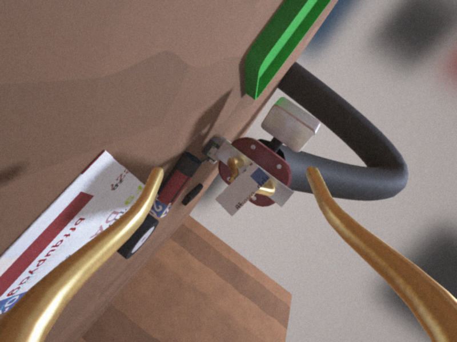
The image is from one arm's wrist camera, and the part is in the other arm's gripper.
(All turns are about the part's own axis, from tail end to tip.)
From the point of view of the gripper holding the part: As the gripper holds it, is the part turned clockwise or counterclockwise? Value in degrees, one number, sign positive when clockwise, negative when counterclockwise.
-7
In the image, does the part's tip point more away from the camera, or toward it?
toward
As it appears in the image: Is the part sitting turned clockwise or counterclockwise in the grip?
clockwise
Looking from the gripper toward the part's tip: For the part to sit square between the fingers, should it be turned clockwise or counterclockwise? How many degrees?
clockwise, 7°
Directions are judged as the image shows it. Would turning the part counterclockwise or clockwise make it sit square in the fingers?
counterclockwise
